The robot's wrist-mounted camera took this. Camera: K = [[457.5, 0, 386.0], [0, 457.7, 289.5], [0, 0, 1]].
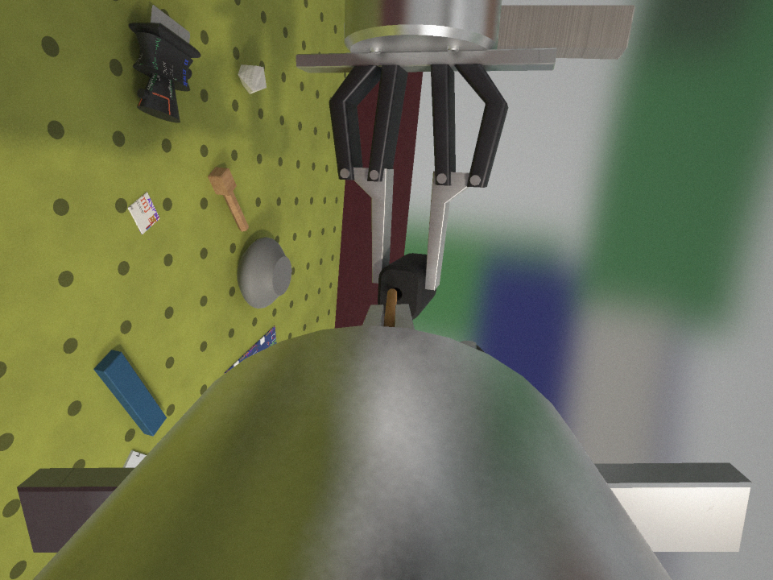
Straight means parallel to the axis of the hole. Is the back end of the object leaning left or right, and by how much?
Right, 15°

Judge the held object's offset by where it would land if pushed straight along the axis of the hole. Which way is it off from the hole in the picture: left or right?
Left

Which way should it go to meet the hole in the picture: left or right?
Right
